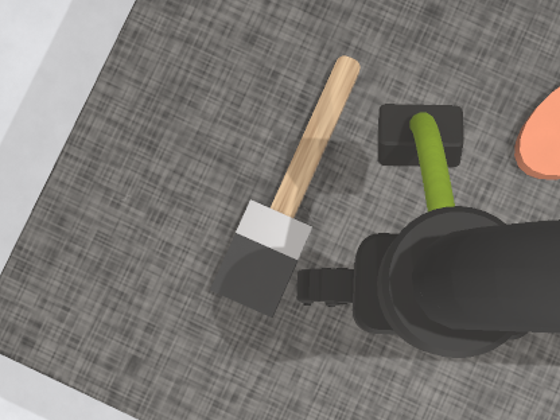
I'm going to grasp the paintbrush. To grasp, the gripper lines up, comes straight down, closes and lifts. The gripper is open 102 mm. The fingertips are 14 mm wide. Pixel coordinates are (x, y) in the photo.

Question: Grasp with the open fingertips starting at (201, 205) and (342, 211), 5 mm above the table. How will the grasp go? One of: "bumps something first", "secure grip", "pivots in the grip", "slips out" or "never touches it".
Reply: secure grip
